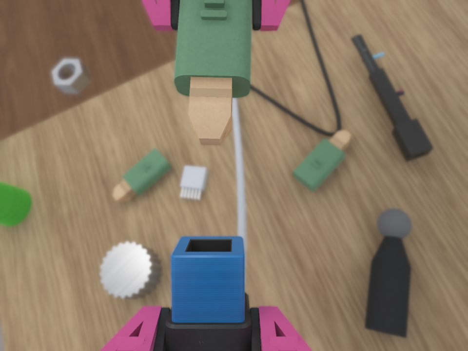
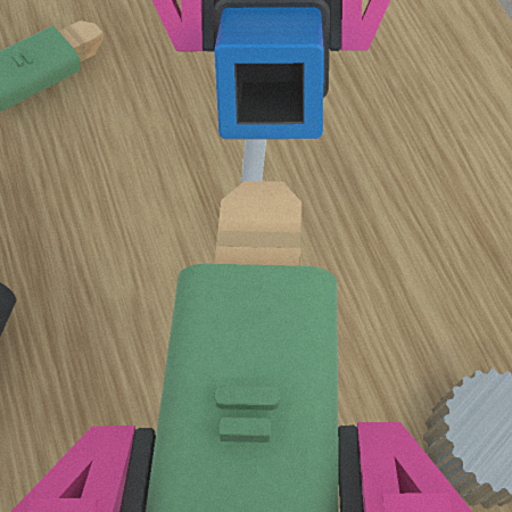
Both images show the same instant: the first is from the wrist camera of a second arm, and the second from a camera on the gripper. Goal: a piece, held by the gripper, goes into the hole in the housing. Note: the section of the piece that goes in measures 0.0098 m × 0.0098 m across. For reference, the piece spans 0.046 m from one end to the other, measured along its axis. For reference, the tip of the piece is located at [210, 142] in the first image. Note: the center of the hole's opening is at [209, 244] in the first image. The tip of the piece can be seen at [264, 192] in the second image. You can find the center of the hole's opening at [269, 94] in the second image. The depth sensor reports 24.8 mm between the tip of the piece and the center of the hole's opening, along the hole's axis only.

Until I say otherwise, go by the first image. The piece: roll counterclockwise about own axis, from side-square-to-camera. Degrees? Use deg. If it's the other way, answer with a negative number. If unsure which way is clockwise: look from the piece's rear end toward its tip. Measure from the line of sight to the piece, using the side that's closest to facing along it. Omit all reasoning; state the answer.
-5
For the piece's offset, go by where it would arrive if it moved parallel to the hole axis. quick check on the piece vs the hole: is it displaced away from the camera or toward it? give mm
away from the camera, 2 mm
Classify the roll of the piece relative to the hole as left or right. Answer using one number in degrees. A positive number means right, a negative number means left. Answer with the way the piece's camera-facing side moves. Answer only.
-1
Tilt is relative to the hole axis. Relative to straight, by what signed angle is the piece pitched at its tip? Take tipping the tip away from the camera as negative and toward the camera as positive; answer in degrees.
+20°
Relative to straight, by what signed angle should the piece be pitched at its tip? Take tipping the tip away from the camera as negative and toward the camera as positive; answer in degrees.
-20°
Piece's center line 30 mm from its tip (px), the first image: [215, 31]
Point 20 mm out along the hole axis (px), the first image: [209, 162]
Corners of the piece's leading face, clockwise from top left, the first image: [198, 138], [219, 138], [220, 145], [200, 145]
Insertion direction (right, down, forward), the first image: [0.00, 0.99, 0.10]
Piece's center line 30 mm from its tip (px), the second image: [249, 421]
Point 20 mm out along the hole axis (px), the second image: [266, 162]
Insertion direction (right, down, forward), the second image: [-0.01, -0.47, 0.88]
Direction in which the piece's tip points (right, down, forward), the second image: [0.02, -0.74, 0.68]
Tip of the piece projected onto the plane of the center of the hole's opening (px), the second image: [269, 103]
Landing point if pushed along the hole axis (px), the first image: [210, 243]
